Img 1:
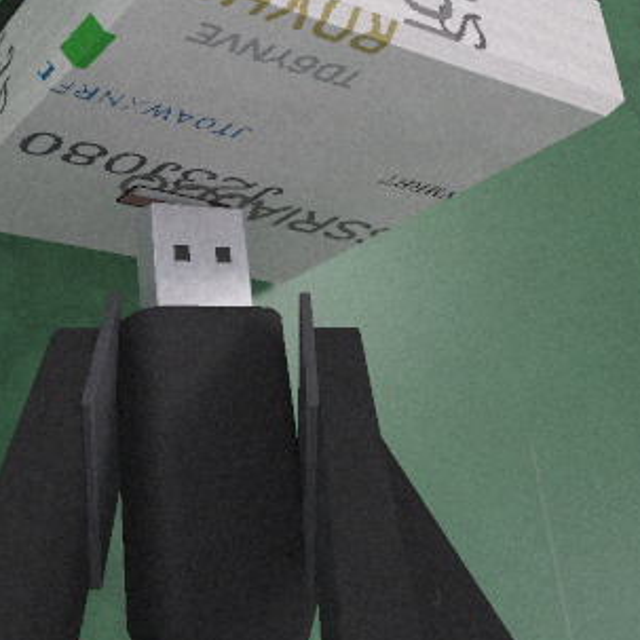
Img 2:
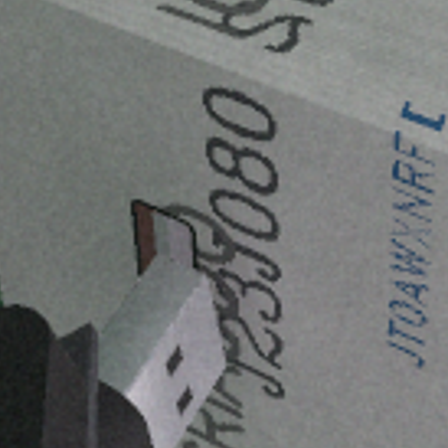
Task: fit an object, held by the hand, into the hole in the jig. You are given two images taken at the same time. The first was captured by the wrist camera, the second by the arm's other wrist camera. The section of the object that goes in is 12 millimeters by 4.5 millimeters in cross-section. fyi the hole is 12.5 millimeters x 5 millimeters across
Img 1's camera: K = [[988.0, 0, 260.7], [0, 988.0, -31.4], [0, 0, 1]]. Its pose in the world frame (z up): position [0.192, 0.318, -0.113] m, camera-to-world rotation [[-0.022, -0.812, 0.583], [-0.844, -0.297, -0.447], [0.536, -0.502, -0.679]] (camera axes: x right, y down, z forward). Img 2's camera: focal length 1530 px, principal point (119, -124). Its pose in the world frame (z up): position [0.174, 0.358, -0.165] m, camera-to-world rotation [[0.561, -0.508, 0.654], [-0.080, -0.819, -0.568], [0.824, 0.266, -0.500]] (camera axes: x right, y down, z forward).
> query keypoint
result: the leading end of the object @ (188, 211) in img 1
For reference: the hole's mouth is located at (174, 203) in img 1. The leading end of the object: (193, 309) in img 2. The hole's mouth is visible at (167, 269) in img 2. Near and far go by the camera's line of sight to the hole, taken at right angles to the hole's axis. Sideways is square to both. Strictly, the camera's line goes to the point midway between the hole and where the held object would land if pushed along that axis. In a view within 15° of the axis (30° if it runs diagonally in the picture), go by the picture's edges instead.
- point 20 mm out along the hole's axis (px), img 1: (169, 378)
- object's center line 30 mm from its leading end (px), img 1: (214, 501)
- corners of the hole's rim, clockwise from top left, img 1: (118, 200), (137, 186), (229, 206), (209, 220)
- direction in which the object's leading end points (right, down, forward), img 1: [-0.12, -0.84, 0.52]
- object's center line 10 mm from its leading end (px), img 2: (122, 415)
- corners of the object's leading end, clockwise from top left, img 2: (157, 250), (209, 273), (228, 365), (180, 341)
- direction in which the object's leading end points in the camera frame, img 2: [0.55, -0.60, 0.58]
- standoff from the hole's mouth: 2 mm
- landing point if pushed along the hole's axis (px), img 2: (210, 287)
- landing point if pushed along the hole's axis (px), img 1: (189, 192)

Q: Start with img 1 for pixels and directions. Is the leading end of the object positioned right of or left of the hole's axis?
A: right

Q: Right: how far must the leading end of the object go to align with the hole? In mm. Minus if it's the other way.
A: -2

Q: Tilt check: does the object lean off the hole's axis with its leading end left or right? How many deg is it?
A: left, 6°

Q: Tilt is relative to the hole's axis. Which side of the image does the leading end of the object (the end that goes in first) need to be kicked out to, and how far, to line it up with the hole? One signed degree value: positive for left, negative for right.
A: -6°

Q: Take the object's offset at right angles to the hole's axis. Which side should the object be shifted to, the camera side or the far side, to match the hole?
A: The far side, 3 mm.

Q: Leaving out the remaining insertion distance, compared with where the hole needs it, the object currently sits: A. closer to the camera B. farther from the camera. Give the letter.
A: A

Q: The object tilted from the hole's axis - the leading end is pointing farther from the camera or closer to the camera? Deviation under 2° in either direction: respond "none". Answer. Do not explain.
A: closer

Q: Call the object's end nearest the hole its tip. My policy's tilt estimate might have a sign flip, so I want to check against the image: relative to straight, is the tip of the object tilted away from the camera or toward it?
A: The tip is tilted toward the camera.

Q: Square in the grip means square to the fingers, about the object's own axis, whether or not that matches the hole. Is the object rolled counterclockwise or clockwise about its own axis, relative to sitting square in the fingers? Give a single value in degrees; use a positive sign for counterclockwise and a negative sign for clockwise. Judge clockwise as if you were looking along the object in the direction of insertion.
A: -32

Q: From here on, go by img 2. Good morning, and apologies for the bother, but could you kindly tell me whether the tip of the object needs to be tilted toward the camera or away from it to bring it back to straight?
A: Away

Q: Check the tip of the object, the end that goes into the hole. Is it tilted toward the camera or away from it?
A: Toward the camera
